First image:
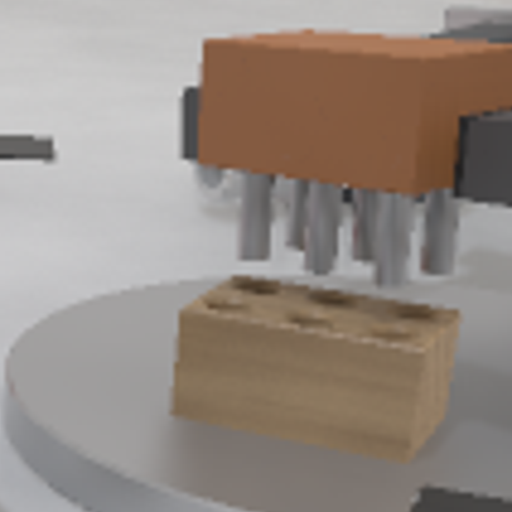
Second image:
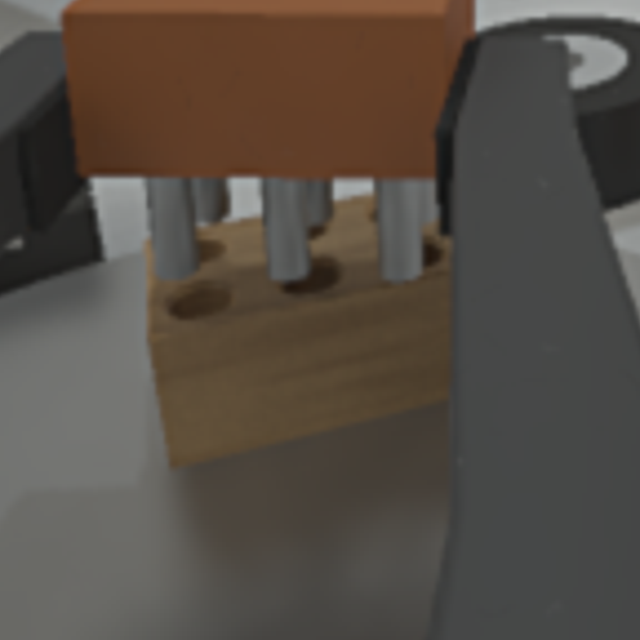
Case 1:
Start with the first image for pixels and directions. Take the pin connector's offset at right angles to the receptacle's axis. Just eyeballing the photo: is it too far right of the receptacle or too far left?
It's too far right.
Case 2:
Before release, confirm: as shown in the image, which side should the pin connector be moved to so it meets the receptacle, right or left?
Left
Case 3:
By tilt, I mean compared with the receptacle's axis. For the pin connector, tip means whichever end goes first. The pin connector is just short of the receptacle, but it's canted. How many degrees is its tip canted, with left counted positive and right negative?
-3°
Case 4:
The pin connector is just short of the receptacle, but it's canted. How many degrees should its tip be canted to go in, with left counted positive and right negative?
+3°
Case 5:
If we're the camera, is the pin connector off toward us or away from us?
away from us
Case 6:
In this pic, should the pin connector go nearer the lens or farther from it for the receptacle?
Nearer
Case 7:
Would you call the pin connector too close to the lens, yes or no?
No
